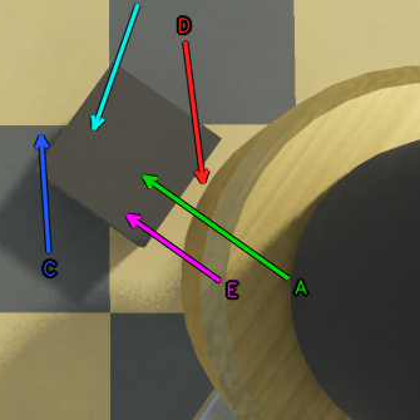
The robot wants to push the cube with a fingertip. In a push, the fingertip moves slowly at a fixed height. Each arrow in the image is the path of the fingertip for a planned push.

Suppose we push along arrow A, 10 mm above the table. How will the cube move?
It slides along with almost no turn.
